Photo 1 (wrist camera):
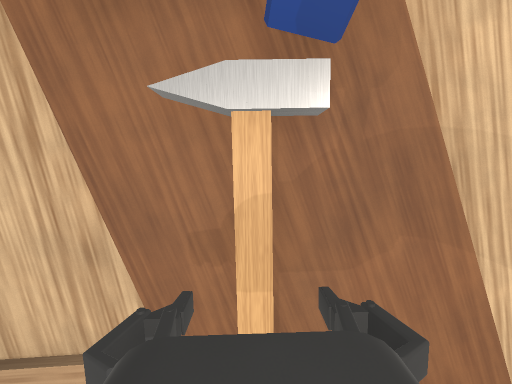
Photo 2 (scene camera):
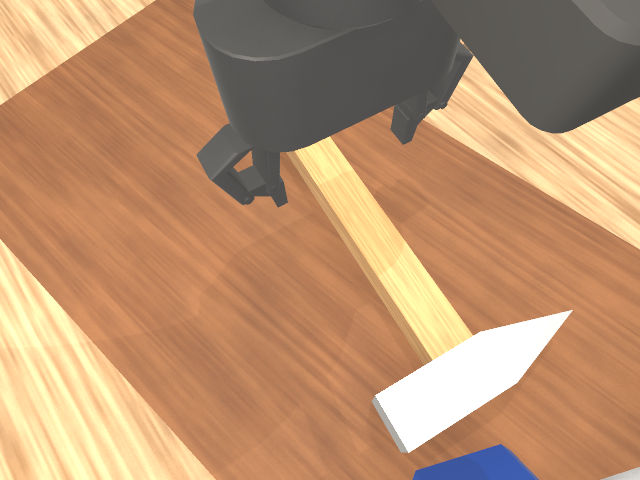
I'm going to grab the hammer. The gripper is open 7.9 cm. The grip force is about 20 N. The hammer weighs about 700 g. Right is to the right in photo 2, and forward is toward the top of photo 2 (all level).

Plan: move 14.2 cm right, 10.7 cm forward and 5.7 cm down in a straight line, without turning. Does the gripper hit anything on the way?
Yes
